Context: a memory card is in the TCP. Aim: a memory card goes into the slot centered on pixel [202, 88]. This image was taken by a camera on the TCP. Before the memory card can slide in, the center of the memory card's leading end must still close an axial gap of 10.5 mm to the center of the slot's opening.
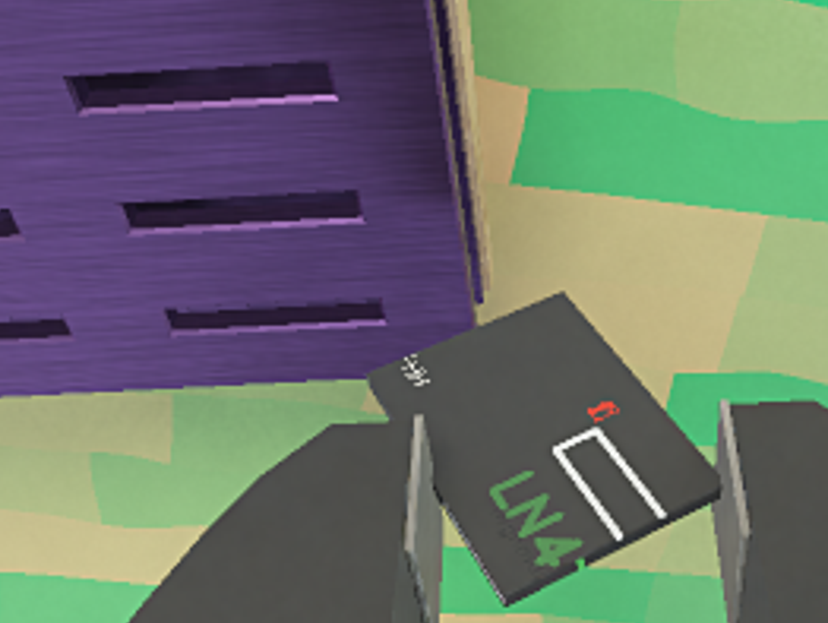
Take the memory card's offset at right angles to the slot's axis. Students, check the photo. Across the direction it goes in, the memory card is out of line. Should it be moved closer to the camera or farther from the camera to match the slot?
Closer

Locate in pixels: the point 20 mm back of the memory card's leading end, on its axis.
(556, 458)

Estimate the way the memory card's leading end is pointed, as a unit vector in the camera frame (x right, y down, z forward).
[-0.48, -0.60, 0.64]

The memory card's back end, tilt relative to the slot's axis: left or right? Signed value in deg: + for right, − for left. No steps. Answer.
+26

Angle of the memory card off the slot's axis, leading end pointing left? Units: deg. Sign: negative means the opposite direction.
+26

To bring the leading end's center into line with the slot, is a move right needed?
no

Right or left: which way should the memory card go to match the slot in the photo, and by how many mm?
Left, 30.9 mm

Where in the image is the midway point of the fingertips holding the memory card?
(574, 464)

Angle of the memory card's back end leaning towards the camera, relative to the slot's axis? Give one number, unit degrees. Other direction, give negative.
+10

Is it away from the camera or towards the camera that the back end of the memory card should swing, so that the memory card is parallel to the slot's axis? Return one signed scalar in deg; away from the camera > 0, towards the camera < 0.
+10

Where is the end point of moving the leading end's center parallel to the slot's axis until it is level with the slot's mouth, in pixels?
(469, 271)

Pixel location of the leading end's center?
(467, 336)
